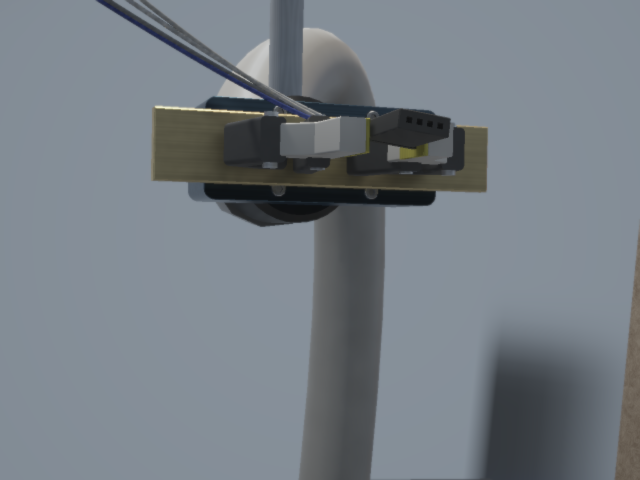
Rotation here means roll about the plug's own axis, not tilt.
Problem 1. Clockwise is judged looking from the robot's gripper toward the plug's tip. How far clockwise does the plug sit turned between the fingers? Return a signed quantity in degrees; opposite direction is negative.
-7
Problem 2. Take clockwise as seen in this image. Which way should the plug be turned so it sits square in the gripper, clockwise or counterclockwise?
Counterclockwise
